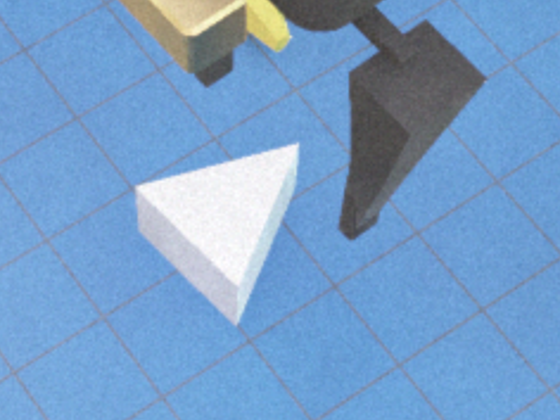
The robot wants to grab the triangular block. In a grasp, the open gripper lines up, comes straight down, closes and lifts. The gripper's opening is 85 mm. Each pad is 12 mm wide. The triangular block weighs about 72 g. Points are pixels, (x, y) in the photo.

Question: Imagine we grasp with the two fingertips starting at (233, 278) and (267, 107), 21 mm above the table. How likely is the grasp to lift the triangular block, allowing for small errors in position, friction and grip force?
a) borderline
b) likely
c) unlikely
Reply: c
